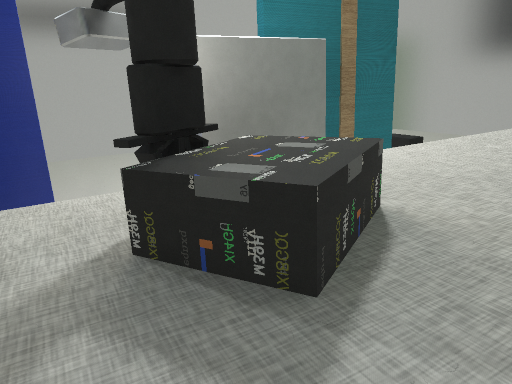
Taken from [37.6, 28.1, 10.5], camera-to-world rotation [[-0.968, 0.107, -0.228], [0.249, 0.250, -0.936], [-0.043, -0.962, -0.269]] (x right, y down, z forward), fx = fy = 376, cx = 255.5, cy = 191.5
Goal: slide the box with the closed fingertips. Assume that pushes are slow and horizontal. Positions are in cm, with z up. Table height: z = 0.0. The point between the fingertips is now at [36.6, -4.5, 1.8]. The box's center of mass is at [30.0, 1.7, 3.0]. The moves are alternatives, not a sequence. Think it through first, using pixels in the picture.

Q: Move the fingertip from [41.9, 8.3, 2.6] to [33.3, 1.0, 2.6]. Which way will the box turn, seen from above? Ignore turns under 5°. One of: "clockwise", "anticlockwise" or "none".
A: Center of mass: [271, 190]
Path: [88, 252] to [226, 197]
Looking along the push, its line passes 2.7 cm left of the center of mass.
Pushing on the left turns it clockwise.
Answer: clockwise

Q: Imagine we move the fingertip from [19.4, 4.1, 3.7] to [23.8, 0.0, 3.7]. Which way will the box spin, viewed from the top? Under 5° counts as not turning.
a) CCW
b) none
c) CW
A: Center of mass: [271, 190]
Path: [414, 173] to [336, 168]
Looking along the push, its line passes 5.4 cm right of the center of mass.
Pushing on the right turns it counterclockwise.
Answer: a
